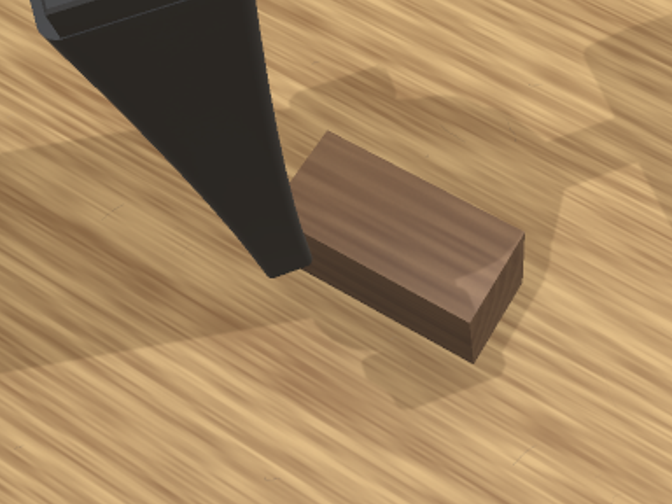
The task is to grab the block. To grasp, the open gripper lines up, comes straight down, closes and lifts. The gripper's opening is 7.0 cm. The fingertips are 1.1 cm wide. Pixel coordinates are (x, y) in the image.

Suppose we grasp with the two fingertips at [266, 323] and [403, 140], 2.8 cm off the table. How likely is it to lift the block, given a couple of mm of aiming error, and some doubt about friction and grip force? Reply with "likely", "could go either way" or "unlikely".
likely
